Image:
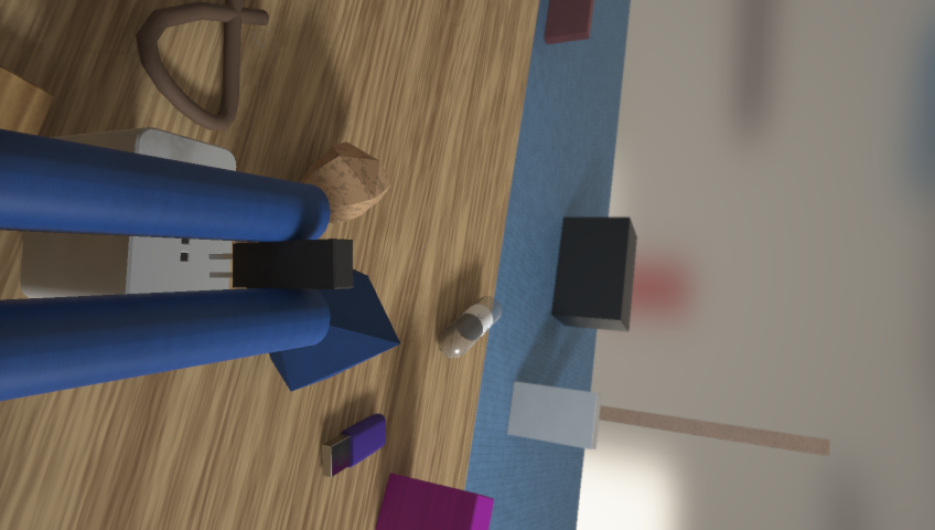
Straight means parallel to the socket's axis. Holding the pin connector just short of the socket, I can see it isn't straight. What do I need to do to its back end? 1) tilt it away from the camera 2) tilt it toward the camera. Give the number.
1

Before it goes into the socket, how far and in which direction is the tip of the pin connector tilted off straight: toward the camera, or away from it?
5° away from the camera

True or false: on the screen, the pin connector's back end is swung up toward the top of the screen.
True

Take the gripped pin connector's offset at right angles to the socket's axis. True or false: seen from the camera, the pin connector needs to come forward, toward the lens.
False

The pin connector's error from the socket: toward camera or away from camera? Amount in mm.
Toward camera, 2.1 mm.

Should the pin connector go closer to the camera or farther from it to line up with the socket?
Farther

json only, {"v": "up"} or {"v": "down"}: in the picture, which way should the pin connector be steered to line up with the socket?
{"v": "up"}
